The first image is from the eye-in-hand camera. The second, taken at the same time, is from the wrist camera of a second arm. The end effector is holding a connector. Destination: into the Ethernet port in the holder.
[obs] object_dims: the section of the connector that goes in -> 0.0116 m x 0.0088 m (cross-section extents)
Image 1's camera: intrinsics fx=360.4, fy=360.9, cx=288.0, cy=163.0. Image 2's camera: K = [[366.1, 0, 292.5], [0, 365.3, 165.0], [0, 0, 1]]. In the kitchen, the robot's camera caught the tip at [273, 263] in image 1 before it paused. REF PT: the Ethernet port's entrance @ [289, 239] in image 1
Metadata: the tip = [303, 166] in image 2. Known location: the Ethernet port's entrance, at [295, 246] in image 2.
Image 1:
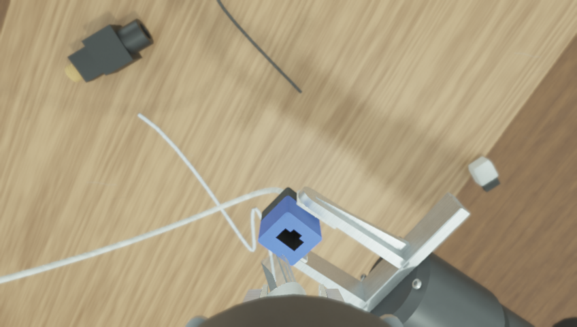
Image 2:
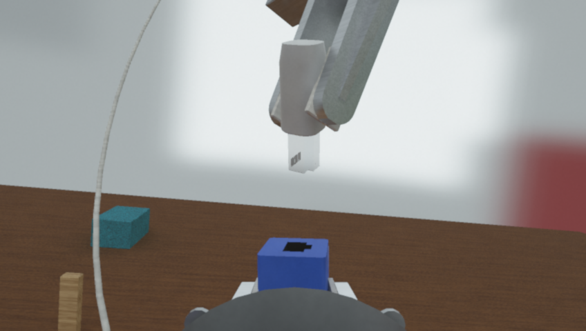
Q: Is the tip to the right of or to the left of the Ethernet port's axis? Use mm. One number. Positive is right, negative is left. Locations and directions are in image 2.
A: 3.3

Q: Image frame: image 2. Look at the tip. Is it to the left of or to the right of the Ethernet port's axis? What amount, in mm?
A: right, 3.3 mm

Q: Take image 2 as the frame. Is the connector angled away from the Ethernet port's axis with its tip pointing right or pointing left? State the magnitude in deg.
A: right, 0.2°

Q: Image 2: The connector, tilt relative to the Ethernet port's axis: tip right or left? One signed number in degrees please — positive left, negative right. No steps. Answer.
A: -0.2

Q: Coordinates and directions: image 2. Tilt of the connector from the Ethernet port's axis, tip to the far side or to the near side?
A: far side

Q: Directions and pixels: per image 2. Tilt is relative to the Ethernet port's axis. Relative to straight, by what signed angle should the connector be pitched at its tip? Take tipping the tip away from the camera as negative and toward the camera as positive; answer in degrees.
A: +22.7°

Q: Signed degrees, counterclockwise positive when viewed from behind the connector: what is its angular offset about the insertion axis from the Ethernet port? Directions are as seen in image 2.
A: -22.1

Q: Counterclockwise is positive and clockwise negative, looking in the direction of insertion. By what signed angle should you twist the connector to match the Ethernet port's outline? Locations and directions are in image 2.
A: +22.1°

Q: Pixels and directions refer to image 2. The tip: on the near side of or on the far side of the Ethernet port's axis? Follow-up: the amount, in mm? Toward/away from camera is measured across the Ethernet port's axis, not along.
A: far side, 10.2 mm

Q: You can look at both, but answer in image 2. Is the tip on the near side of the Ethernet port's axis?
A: no
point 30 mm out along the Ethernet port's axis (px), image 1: [289, 283]
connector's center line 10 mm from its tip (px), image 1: [280, 283]
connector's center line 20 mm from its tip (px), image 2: [303, 115]
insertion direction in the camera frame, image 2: [0.01, 1.00, 0.05]
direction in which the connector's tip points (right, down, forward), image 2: [0.02, 0.90, 0.43]
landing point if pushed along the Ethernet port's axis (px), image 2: [304, 239]
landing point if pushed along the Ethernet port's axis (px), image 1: [276, 224]

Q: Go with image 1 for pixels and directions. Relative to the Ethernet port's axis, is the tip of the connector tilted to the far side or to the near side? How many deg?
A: near side, 13.1°

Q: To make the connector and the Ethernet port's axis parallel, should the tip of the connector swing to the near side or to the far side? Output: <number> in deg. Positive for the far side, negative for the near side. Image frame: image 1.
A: 13.1
